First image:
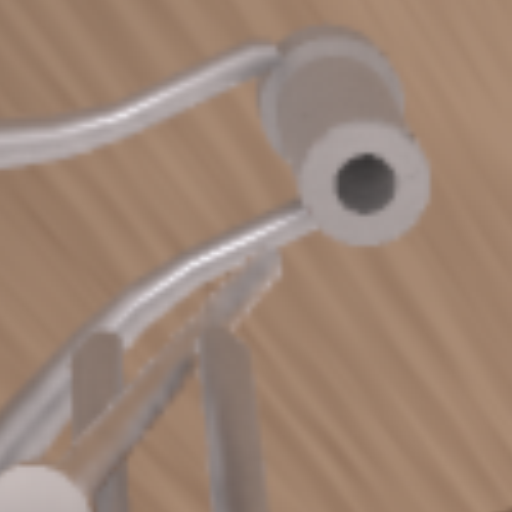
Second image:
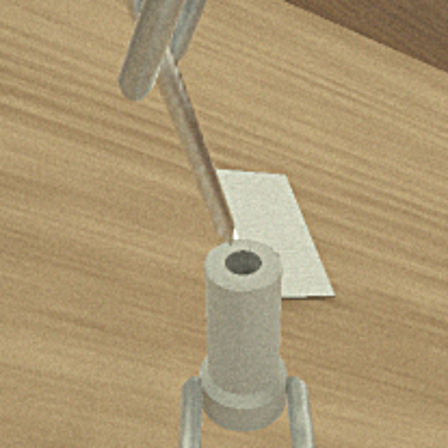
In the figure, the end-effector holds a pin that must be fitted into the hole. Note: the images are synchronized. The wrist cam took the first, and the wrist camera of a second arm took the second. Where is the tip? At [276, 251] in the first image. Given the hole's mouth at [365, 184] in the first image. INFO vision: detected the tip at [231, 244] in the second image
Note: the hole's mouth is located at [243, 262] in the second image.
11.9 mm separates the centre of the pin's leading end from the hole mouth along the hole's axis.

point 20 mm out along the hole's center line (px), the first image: [398, 259]
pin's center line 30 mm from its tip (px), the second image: [176, 99]
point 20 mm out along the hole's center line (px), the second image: [243, 159]
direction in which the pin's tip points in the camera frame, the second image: [0.23, 0.66, 0.71]
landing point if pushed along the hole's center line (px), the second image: [231, 305]
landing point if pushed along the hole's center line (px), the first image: [263, 207]
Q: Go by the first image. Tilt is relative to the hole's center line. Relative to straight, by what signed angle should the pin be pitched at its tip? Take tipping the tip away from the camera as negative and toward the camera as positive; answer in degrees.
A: +11.5°
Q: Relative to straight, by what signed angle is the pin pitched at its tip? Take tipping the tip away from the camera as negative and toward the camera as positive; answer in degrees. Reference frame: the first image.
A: -11.5°
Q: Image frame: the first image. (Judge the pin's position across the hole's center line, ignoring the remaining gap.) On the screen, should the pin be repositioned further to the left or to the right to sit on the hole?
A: It should be repositioned further to the right.
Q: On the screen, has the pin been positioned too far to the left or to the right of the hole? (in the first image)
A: It has been positioned too far to the left.
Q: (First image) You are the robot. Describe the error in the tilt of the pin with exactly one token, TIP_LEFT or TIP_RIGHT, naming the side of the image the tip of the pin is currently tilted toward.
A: TIP_RIGHT
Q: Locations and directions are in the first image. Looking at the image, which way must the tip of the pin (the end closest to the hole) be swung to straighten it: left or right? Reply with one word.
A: left
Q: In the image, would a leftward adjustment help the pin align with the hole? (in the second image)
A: No
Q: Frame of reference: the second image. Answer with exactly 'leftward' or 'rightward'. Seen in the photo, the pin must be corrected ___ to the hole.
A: rightward
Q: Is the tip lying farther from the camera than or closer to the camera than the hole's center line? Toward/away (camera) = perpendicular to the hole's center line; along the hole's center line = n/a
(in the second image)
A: closer
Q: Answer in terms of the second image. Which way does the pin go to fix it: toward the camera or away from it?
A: Away from the camera, 10 mm.
